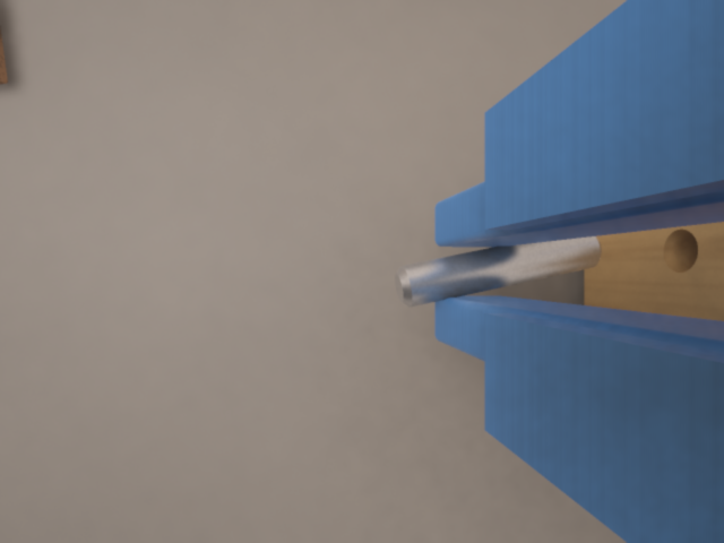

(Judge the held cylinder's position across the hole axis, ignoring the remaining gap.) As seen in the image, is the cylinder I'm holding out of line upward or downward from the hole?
upward
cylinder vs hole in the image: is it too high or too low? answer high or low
high
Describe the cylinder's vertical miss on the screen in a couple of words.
Too far up
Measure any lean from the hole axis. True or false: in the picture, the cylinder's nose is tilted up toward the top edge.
True
